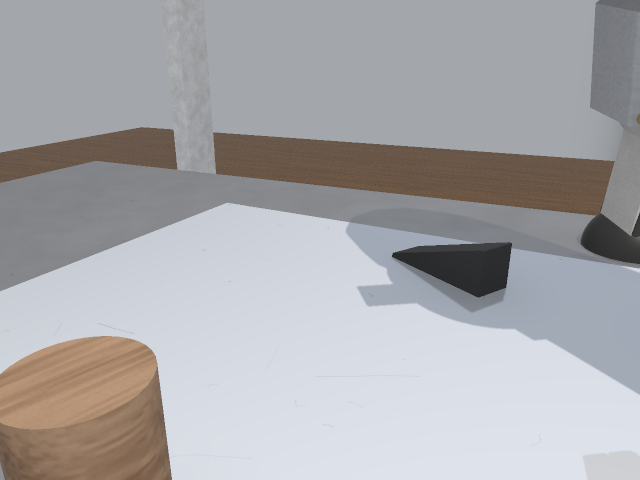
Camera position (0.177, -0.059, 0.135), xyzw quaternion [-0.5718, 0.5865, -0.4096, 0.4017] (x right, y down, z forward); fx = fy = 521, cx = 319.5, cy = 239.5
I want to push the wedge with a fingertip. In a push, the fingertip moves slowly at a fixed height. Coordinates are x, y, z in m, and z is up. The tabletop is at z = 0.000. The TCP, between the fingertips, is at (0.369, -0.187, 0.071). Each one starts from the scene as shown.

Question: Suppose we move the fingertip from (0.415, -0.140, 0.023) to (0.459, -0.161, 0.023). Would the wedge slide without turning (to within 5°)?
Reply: No.

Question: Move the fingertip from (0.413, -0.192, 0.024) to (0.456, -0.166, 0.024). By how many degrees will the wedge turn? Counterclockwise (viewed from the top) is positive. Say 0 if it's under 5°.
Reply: 0

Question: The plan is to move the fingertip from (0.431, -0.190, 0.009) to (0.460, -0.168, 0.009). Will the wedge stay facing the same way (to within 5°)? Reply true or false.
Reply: true

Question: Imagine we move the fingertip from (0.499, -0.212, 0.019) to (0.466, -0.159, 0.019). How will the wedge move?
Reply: It slides, and turns clockwise by about 35° (seen from above).
